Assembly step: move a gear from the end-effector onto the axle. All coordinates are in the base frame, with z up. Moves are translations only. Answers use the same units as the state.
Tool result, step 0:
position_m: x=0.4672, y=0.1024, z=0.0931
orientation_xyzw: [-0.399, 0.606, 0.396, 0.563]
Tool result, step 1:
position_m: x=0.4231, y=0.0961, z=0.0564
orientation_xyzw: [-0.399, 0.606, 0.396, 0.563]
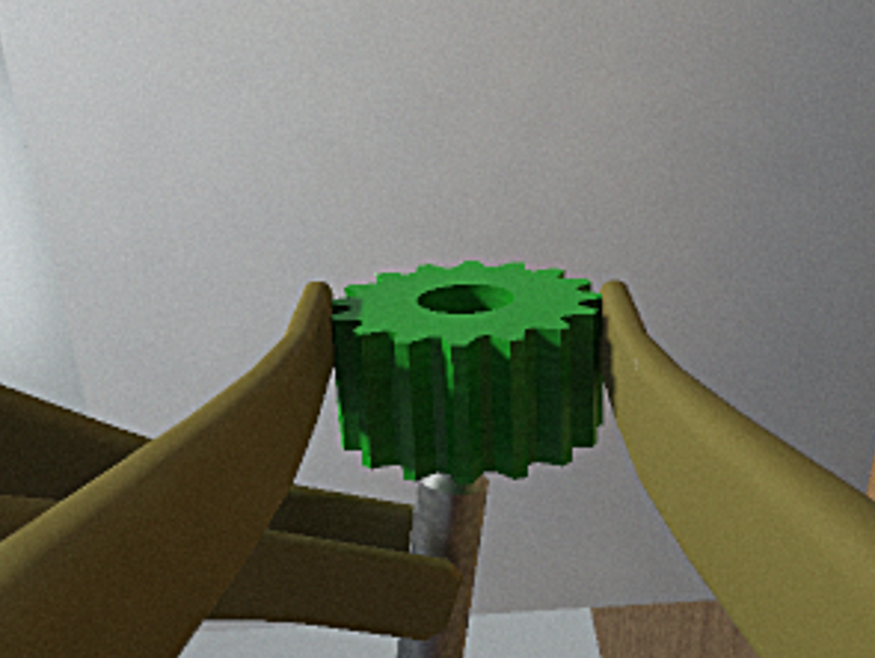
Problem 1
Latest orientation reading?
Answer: [-0.399, 0.606, 0.396, 0.563]
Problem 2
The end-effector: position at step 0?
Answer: x=0.4672, y=0.1024, z=0.0931
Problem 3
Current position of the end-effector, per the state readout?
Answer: x=0.4231, y=0.0961, z=0.0564
